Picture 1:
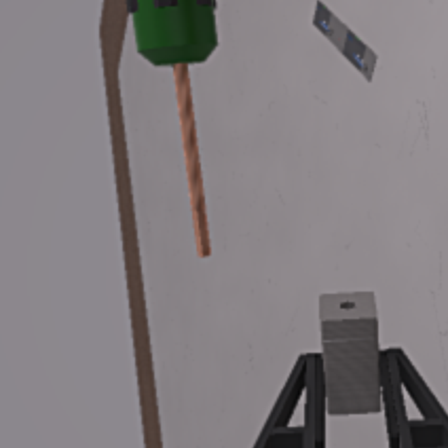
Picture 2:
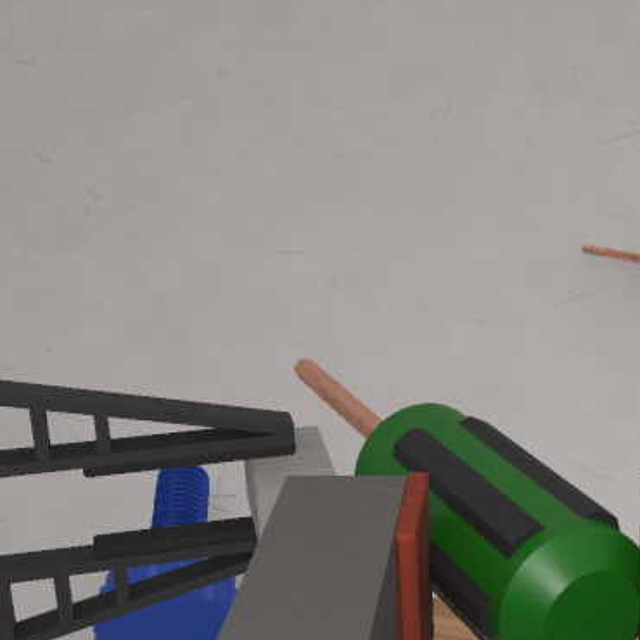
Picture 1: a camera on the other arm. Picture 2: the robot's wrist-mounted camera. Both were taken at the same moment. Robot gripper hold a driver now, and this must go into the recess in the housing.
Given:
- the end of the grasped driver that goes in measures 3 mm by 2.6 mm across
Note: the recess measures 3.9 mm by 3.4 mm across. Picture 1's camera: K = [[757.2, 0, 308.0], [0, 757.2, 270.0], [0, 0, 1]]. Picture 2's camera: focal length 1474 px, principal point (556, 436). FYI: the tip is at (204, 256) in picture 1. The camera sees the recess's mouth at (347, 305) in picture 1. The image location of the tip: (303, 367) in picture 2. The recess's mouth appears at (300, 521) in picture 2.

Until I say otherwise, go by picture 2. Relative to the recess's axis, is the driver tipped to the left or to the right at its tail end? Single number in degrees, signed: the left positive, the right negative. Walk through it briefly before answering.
Tip at (303, 367)
50 mm back along its center line: (449, 495)
If it were straight, that would be at (363, 518)
The difference has a component of 89.4 px to the right
At about 9.35 px/mm, that's 89.4 / 9.35 = 9.6 mm
Its tail end leans asin(9.6 / 50) = 11° that way, so its tip points to the left
=> -11

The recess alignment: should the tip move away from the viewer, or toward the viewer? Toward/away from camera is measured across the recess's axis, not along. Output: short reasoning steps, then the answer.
Picture 2: tip at (303, 367), recess at (300, 521)
Picture 1: tip at (204, 256), recess at (347, 305)
Let g be the gap along the axis, d the offset away from picture 2's camera, and s the offset to the right in picture 2
s ≈ 7.4 mm
In picture 2 it looks -20.0 mm out along the axis: 0.43 g + 0.9 d - 0.03 s = -20.0
In picture 1 it looks 12.1 mm out along the axis: 0.89 g + 0.11 d + 0.44 s = 12.1
Solving: g = 13.4 mm, d = -28.4 mm
=> Away
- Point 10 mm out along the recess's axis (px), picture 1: (344, 262)
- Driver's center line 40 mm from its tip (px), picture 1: (179, 59)
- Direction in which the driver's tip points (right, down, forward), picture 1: [0.09, 0.97, 0.23]
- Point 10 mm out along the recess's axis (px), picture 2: (309, 549)
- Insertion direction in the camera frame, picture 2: [-0.28, -0.36, 0.89]
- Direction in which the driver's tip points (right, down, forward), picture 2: [-0.46, -0.32, 0.83]
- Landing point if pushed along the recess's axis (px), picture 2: (292, 338)
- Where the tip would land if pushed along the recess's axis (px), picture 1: (212, 312)

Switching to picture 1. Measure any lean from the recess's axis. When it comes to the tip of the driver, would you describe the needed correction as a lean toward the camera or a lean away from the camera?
Away

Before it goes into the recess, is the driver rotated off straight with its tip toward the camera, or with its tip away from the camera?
It's rotated with its tip toward the camera.

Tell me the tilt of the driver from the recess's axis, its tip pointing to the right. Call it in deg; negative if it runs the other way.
0
